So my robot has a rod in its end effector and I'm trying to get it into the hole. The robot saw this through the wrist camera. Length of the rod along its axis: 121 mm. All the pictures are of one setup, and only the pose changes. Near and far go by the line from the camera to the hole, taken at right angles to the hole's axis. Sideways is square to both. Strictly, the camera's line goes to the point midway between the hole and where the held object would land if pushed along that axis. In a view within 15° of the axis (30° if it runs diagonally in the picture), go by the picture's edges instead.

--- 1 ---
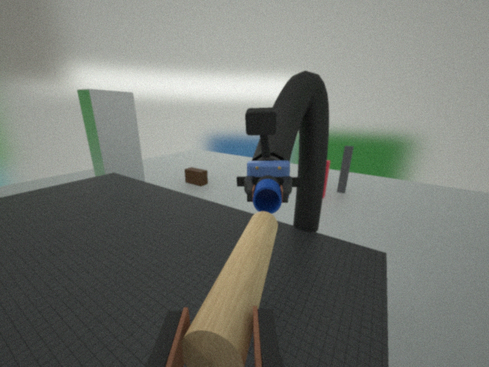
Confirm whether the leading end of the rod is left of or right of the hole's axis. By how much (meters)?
left, 0.0019 m
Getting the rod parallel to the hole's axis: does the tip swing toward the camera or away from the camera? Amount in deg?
0°
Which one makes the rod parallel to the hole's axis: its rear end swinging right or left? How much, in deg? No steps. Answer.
right, 8°
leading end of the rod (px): (263, 224)
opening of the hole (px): (267, 200)

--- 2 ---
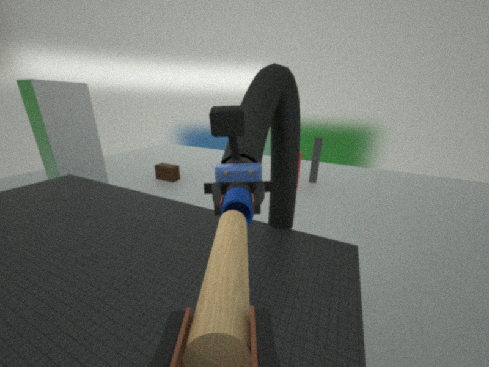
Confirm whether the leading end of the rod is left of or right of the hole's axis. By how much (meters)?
left, 0.0033 m
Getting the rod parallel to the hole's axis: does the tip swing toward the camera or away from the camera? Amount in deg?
toward, 2°
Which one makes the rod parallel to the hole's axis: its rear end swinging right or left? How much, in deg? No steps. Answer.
0°
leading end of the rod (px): (232, 223)
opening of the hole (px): (237, 214)

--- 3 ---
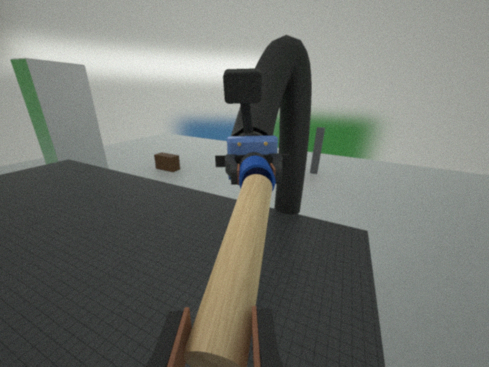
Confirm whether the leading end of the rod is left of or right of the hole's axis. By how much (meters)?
left, 0.0009 m
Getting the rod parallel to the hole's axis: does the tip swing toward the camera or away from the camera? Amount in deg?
away, 13°
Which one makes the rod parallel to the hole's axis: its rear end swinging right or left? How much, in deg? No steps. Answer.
right, 14°
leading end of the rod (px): (257, 187)
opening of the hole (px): (257, 182)

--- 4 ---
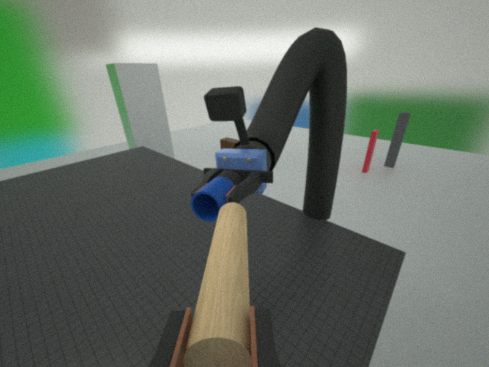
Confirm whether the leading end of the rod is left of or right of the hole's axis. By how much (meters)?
right, 0.0240 m
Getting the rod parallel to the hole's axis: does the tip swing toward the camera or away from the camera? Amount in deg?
toward, 15°
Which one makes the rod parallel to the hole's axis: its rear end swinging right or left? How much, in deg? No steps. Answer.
left, 11°
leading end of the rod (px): (232, 215)
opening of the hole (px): (205, 206)

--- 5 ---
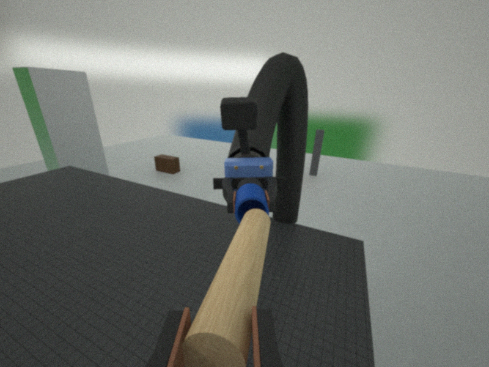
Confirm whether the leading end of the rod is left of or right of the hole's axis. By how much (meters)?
right, 0.0033 m
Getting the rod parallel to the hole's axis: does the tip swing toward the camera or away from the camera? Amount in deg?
toward, 4°
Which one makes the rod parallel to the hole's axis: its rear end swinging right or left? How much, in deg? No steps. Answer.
right, 11°
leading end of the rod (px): (256, 221)
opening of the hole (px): (251, 213)
